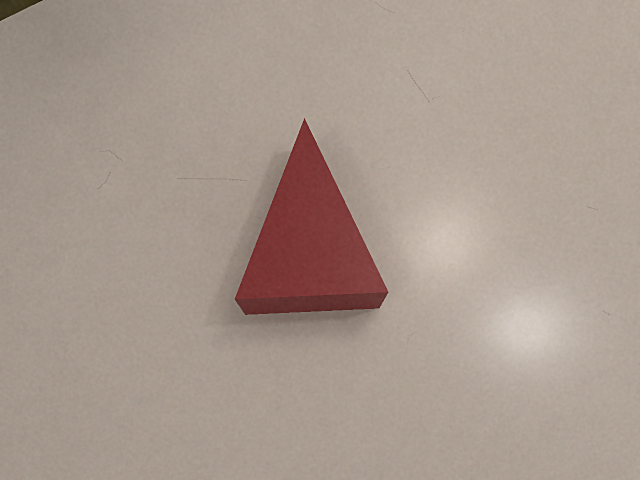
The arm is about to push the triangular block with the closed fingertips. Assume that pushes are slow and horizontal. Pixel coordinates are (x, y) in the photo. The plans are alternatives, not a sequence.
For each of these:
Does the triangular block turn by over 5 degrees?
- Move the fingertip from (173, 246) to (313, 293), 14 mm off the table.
Yes
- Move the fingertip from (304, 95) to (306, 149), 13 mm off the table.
No
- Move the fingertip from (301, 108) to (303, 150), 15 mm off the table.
No
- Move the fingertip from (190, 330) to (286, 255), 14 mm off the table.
Yes
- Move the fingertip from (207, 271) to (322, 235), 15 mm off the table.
Yes
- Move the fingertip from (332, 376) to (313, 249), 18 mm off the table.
No
